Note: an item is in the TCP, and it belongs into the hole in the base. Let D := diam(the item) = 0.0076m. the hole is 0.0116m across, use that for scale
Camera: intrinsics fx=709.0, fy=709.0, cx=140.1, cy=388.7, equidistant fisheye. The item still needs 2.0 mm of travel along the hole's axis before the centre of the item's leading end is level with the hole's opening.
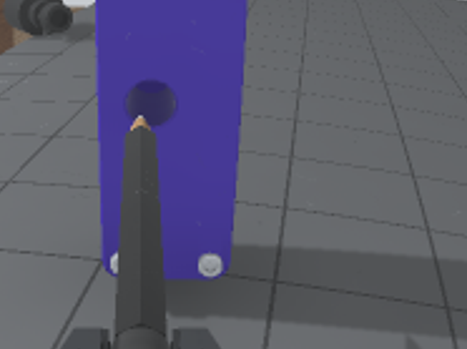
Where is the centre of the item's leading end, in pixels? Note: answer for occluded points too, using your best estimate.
(140, 116)
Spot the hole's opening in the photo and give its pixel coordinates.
(150, 104)
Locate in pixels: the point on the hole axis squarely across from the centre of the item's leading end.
(150, 107)
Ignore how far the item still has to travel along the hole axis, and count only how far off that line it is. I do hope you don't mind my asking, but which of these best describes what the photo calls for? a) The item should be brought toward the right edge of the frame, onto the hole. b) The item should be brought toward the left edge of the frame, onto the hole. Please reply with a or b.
a
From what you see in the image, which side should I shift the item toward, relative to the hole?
The right
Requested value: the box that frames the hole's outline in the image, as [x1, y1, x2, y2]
[126, 81, 175, 127]
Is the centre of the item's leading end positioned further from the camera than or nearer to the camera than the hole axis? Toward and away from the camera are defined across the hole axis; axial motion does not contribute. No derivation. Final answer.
further
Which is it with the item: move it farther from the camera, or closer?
Move it closer to the camera, 2.4 mm.
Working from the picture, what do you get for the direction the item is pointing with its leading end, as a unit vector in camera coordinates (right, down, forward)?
[0.00, -0.64, 0.76]
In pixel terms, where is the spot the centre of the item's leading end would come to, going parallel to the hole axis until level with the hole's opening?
(140, 113)
